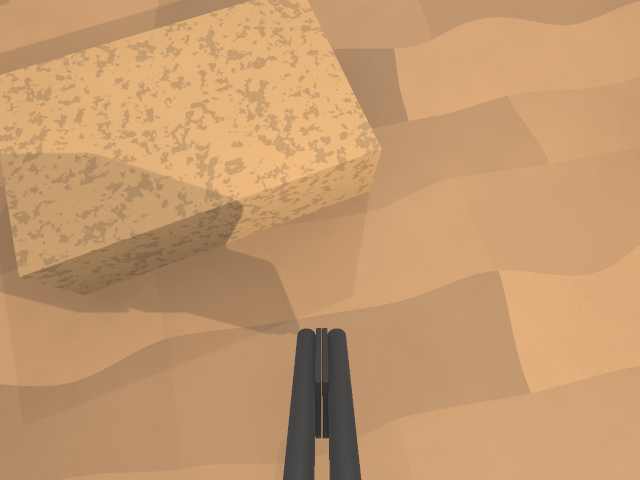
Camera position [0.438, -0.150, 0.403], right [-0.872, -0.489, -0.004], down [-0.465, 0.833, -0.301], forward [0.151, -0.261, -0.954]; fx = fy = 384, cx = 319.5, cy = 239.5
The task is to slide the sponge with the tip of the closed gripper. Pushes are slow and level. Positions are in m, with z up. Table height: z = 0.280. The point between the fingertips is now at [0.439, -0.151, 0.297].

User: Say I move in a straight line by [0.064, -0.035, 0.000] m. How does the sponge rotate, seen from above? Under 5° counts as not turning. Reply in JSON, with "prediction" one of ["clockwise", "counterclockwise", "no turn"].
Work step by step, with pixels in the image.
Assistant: The push goes from [321, 353] to [197, 147].
In the image, it goes mostly up.
The center of mass is at [193, 139]. Projected to the push's height, it's at [190, 134].
The push's line passes through the center of mass.
Pushing up, through the center of mass, slides it with almost no turn.
Answer: {"prediction": "no turn"}
